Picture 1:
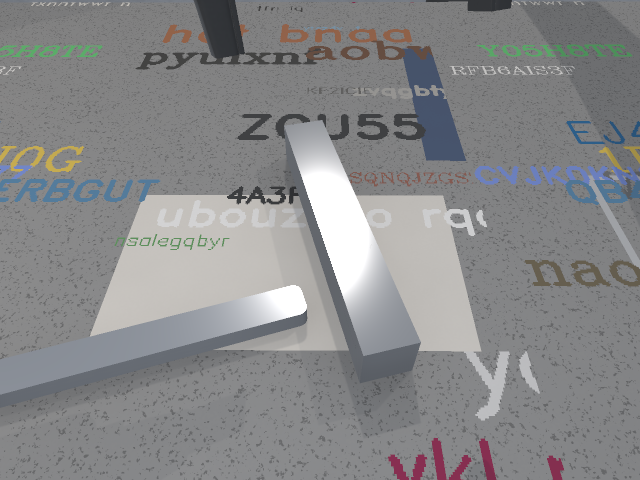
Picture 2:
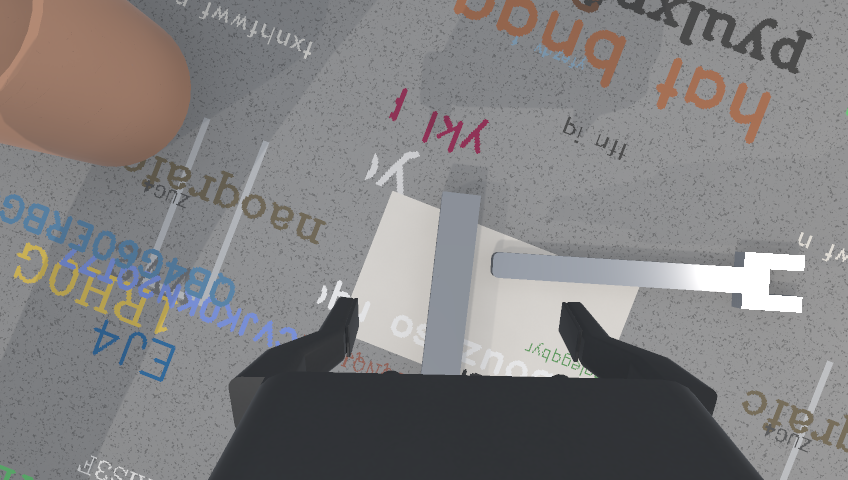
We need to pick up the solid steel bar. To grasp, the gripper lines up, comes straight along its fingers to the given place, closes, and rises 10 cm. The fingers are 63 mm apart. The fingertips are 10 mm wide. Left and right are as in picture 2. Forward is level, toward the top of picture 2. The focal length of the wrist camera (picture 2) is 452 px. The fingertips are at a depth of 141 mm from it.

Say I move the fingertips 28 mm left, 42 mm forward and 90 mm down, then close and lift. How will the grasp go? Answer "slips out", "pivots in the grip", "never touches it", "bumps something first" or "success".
bumps something first

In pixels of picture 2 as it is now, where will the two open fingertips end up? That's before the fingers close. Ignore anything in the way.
(332, 201) and (454, 203)

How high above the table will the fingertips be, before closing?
6 mm
